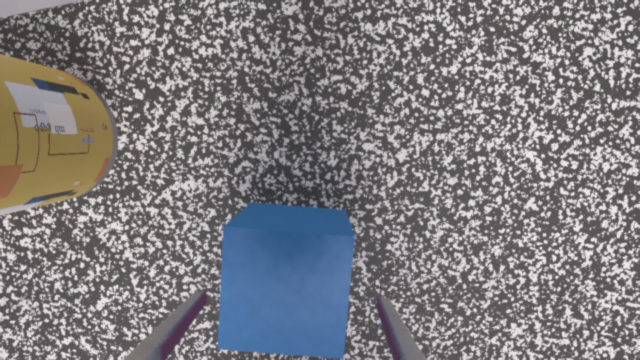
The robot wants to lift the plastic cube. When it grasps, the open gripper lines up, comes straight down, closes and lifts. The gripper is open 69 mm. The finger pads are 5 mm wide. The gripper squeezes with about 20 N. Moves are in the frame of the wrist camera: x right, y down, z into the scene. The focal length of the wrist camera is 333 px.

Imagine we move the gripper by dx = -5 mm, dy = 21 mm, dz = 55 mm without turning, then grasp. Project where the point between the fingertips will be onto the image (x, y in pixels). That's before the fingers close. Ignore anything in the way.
(290, 302)

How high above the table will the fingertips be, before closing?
11 mm

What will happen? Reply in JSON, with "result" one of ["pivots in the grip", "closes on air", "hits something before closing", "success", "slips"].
{"result": "success"}
